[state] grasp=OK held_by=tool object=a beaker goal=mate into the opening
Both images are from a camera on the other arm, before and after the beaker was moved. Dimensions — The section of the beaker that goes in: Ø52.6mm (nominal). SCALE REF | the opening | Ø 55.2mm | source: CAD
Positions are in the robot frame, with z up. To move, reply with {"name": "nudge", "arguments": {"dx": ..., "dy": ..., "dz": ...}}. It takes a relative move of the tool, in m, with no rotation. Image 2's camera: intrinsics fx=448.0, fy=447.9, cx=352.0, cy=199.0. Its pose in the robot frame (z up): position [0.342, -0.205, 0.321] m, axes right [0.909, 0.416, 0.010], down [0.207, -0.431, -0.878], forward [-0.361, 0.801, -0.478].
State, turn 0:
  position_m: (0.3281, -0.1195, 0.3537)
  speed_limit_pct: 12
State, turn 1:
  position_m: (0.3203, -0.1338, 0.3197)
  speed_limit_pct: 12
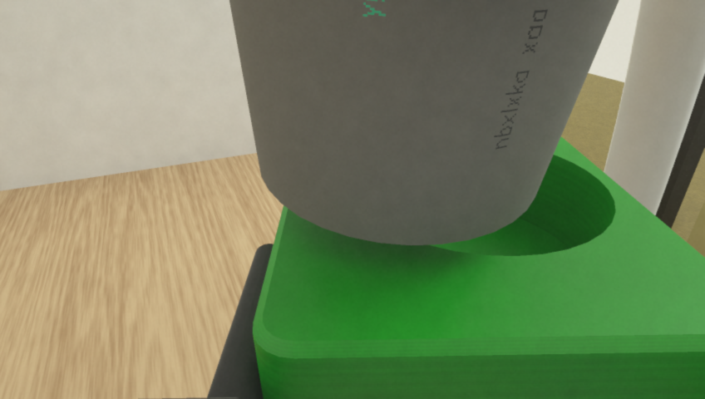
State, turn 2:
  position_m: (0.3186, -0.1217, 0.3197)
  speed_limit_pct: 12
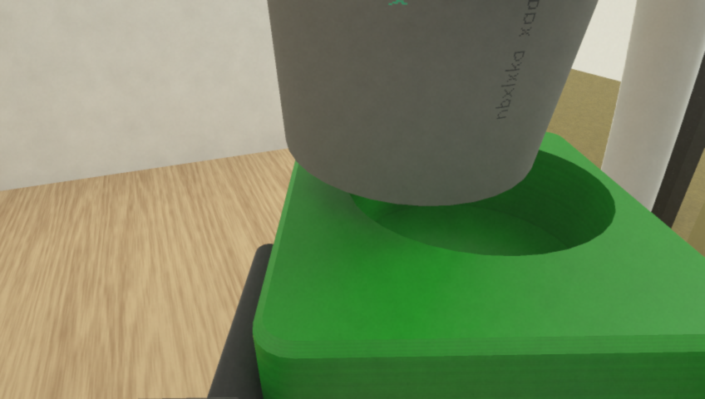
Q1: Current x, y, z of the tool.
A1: (0.3186, -0.1217, 0.3197)

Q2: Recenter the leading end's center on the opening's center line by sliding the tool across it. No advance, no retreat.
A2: {"name": "nudge", "arguments": {"dx": 0.0149, "dy": 0.0021, "dz": 0.0003}}

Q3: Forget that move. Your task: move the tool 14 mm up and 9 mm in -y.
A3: {"name": "nudge", "arguments": {"dx": 0.0000, "dy": -0.0090, "dz": 0.0140}}
